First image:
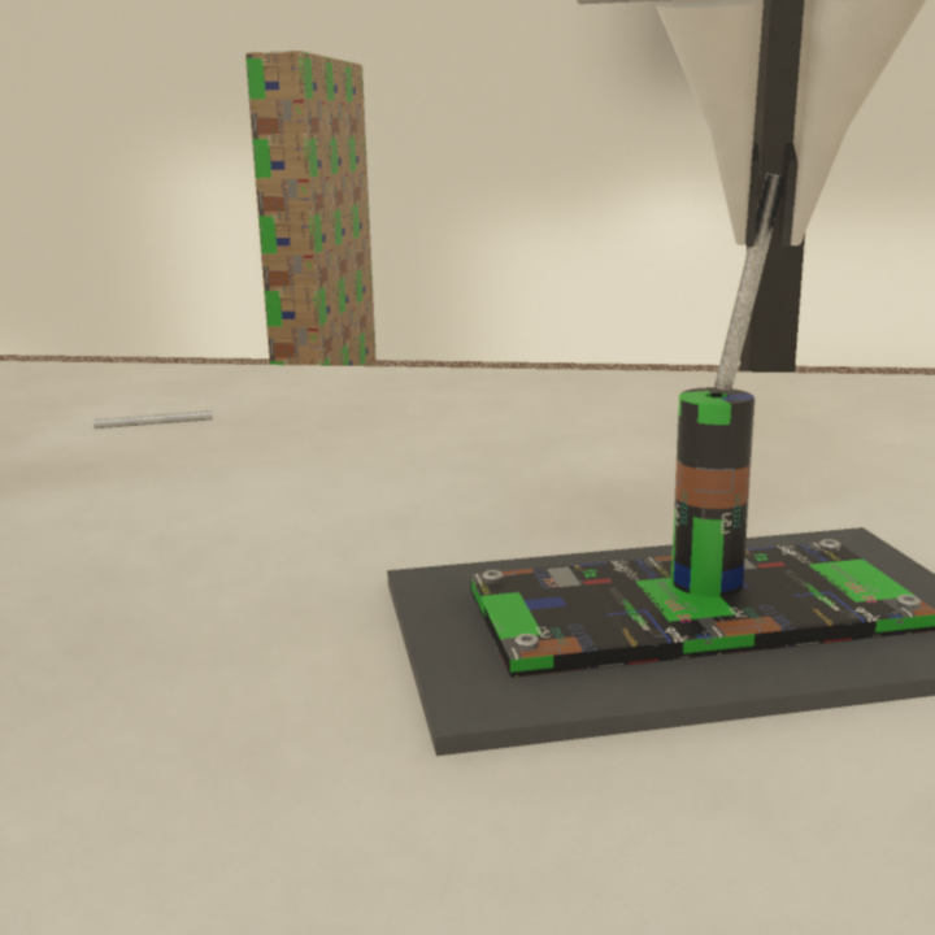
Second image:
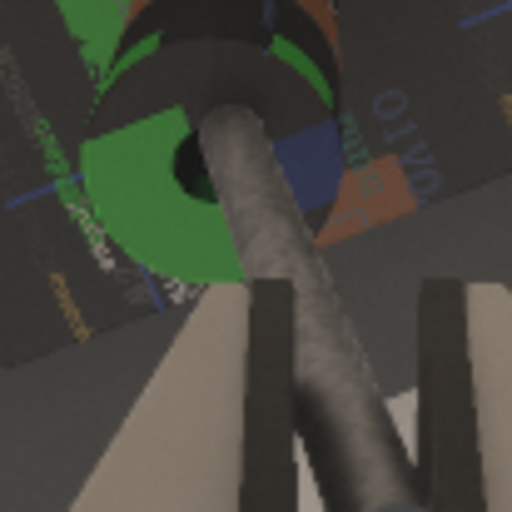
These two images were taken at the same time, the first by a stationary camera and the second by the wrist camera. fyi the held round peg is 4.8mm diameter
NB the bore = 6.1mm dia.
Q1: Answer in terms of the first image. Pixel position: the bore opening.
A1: (716, 395)
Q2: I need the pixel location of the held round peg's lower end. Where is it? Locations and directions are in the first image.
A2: (722, 387)
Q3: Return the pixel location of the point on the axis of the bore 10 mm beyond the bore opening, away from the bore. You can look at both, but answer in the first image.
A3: (718, 358)
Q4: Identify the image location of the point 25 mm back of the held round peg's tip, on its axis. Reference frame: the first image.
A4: (746, 295)
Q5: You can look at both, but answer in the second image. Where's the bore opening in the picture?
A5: (212, 164)
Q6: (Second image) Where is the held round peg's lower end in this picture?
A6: (230, 135)
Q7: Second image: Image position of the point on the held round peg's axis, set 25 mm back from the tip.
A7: (285, 273)
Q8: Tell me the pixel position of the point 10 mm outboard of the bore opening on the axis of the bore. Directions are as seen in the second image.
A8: (203, 217)
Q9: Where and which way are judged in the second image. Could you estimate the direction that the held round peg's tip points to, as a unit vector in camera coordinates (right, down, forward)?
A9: [-0.17, -0.19, 0.97]
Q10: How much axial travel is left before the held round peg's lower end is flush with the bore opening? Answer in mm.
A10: 1 mm
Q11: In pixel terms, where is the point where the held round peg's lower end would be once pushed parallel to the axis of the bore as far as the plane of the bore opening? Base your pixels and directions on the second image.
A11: (231, 128)
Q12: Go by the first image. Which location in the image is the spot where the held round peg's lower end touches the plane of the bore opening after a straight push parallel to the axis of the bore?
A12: (722, 393)
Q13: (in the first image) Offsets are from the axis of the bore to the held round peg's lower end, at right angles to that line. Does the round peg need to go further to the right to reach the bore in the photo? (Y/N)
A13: N
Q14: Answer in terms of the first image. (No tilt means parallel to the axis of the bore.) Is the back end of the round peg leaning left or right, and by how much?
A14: Right, 11°
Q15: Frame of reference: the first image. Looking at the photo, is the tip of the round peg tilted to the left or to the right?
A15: To the left.
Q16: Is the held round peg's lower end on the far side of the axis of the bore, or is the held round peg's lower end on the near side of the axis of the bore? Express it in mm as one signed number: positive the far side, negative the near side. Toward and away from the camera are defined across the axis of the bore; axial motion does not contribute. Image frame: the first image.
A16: 3
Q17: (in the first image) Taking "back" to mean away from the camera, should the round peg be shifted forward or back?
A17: forward
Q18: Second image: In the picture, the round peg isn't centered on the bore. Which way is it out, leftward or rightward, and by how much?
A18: Rightward, 1 mm
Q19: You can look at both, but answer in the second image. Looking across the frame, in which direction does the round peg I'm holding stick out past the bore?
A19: To the right.
